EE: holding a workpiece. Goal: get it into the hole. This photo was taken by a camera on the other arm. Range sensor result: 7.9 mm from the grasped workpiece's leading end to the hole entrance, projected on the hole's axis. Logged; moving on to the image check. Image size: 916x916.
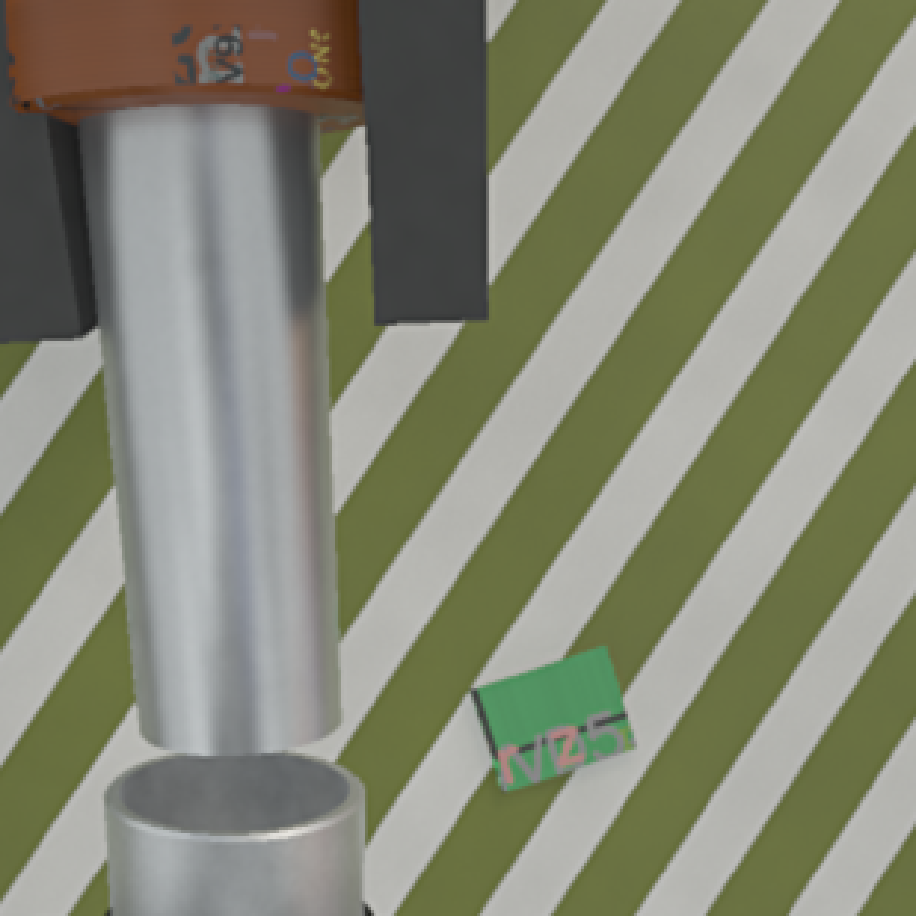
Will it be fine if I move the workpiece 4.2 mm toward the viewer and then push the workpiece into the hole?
No. That move goes the wrong way. Tilt the workpiece's tail end 3° to the right, pivoting on its tip. Move the workpiece 4.2 mm away from the viewer. Then push it straight in.
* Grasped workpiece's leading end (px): (241,724)
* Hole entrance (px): (235,787)
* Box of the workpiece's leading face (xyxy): [139, 696, 341, 755]
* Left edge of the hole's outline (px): (118,789)
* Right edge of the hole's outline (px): (349,785)
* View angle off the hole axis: 70°
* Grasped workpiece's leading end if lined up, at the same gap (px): (233,711)
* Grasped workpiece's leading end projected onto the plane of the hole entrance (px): (243,802)
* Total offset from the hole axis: 4.3 mm
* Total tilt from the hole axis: 3°
